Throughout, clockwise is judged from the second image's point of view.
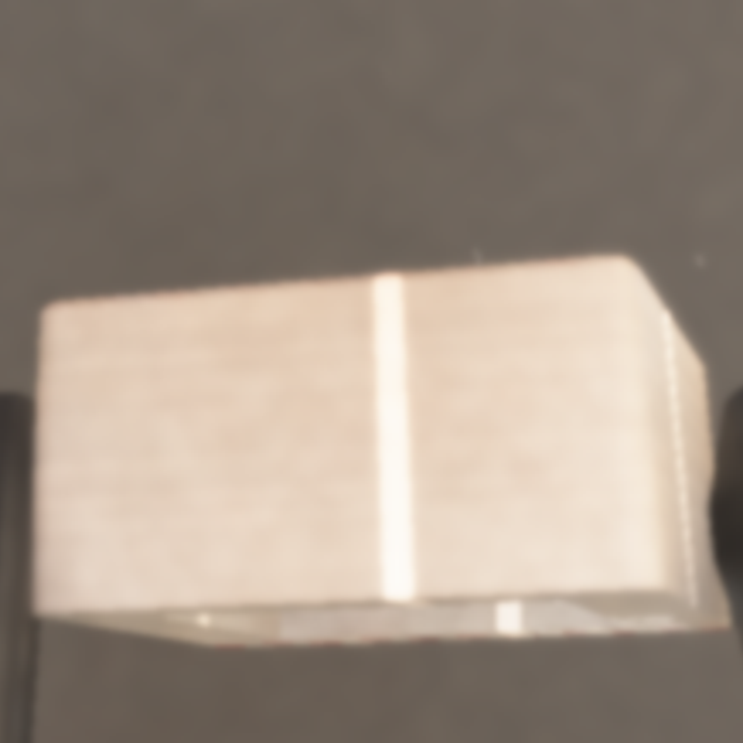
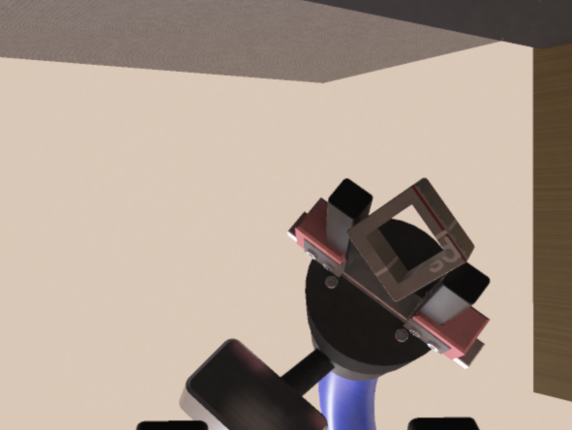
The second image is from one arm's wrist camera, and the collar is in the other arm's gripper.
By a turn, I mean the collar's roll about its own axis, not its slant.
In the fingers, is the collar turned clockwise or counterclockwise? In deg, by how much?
21 degrees clockwise
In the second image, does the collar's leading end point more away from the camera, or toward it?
toward
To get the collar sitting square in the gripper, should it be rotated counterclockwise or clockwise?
counterclockwise
